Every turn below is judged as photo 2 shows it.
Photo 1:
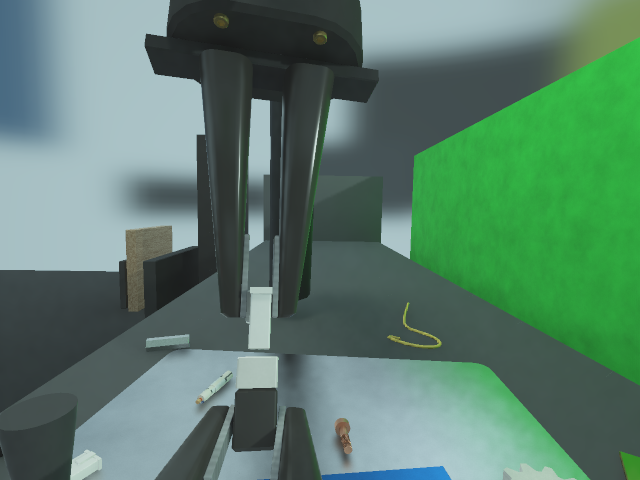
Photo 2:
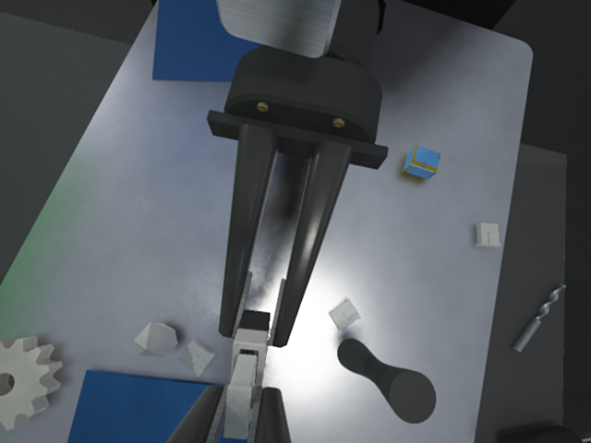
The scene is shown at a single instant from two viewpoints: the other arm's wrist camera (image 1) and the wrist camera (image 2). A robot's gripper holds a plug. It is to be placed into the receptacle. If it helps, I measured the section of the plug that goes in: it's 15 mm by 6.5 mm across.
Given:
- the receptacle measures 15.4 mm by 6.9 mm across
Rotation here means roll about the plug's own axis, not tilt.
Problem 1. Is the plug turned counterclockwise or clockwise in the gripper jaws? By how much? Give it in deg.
clockwise, 3 degrees
